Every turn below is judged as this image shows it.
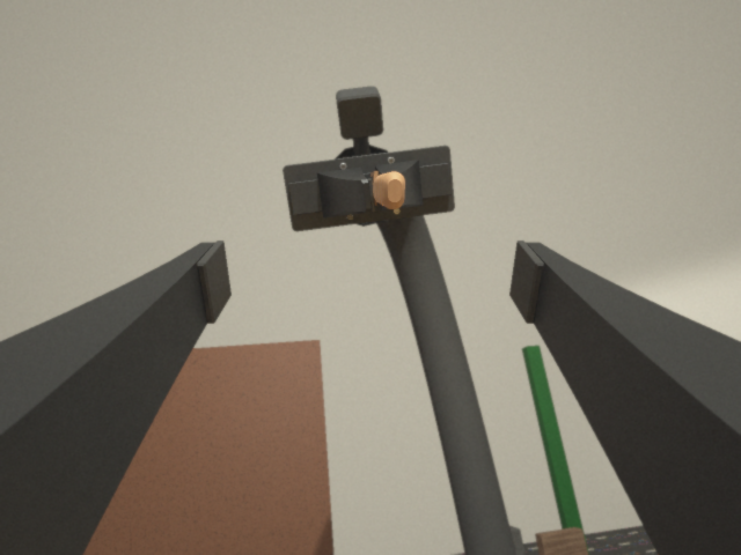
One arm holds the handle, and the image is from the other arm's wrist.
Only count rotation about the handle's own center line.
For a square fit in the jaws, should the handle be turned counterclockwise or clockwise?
Counterclockwise
